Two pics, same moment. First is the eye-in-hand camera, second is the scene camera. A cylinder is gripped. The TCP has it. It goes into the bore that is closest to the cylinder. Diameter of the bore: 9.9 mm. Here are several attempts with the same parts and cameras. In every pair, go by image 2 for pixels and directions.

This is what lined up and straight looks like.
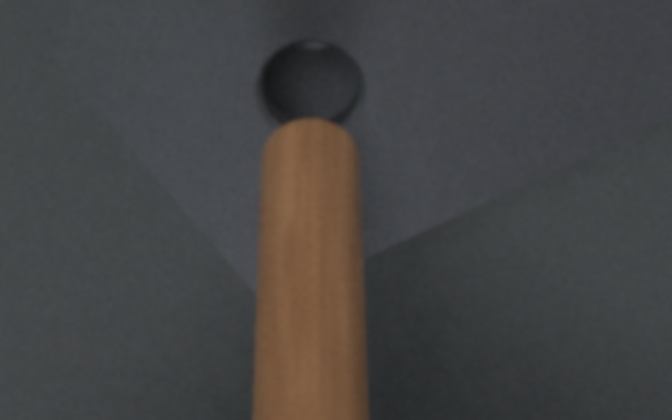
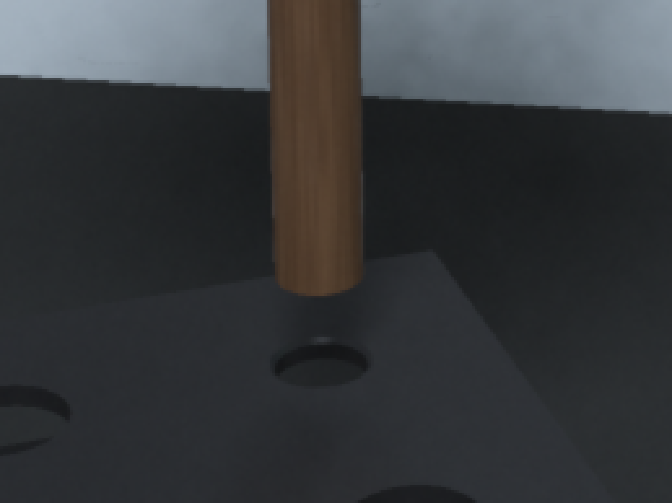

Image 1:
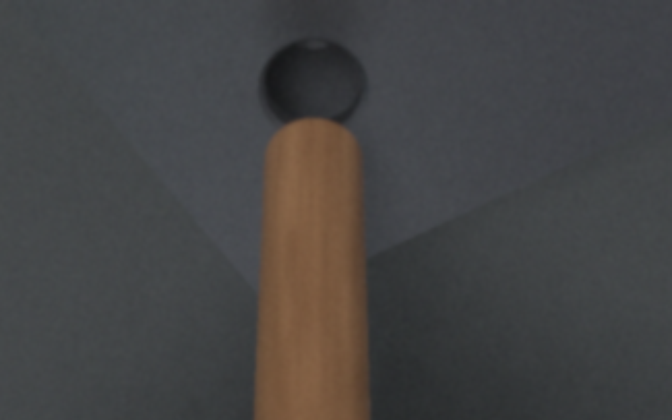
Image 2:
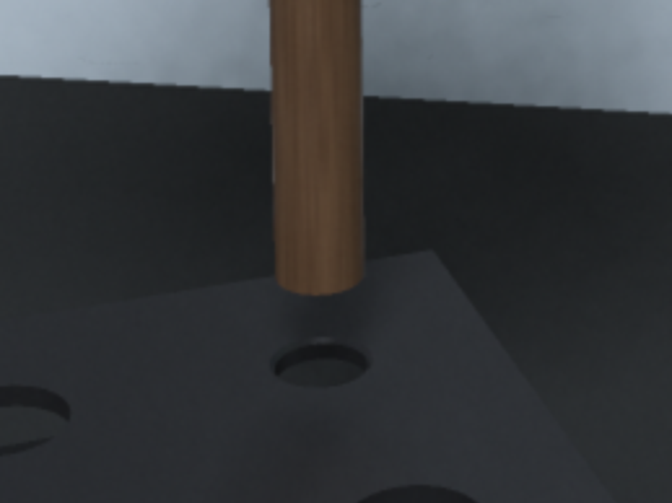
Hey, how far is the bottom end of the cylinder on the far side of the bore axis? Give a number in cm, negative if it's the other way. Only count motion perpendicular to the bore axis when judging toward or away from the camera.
0.0
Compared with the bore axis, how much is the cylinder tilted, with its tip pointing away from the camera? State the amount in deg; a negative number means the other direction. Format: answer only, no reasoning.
0
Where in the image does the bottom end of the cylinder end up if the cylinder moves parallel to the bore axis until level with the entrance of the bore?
(321, 360)

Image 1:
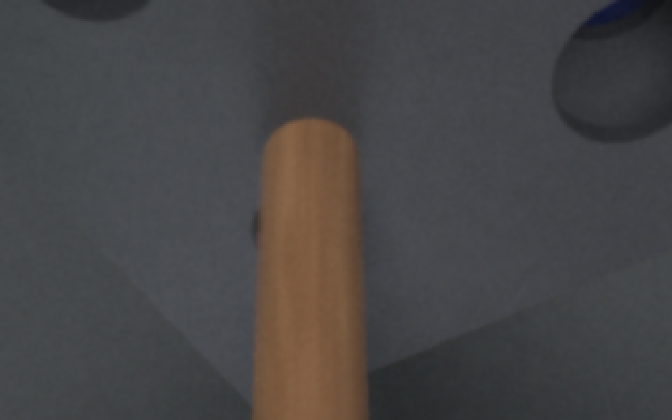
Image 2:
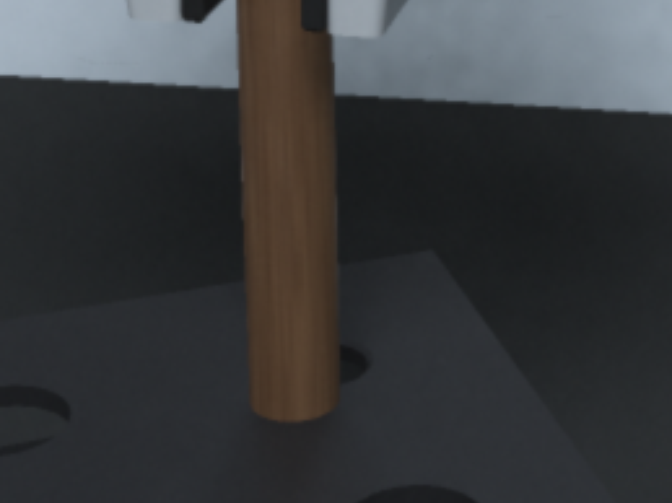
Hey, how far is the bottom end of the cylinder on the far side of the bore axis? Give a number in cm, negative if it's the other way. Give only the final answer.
-0.8
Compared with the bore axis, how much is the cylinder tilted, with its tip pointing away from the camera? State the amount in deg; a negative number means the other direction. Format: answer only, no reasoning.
0
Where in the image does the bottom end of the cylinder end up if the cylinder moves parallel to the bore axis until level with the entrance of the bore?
(295, 399)

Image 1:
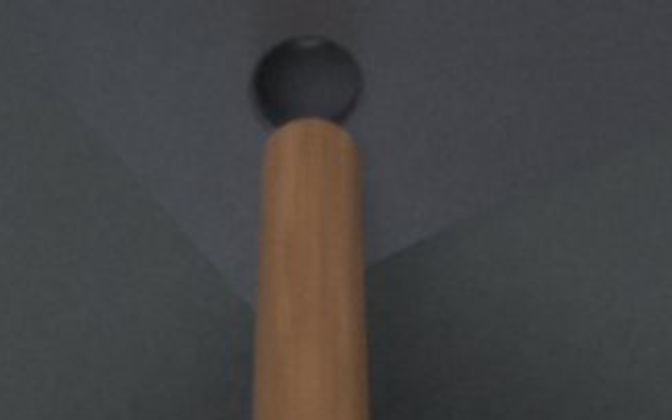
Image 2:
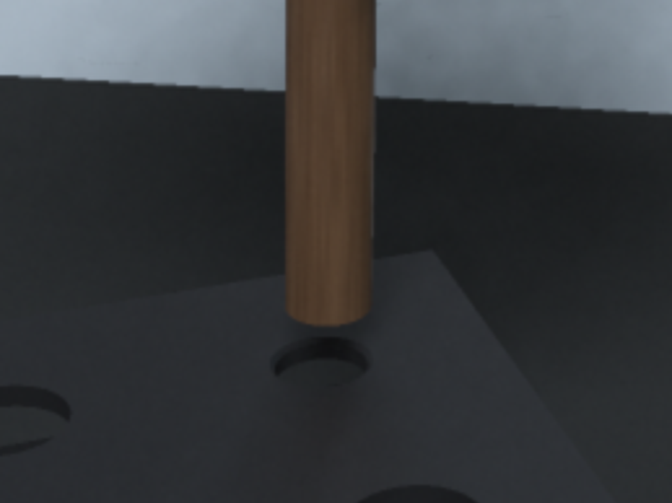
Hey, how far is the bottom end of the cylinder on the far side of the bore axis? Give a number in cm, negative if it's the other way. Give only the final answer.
0.4
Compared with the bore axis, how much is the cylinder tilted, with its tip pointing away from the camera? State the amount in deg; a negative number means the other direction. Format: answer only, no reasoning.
0
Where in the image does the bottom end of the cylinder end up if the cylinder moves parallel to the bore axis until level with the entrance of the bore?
(329, 344)
